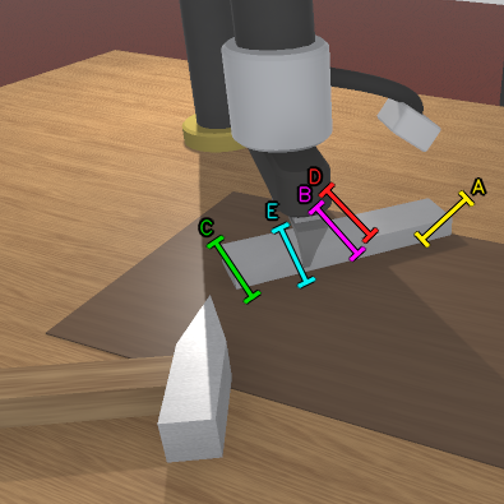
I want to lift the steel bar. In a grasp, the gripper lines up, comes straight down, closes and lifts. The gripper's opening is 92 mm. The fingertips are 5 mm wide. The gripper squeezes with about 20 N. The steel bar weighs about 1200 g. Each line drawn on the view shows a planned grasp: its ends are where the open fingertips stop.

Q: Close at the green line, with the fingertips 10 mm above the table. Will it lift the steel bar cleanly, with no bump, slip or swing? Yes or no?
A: No
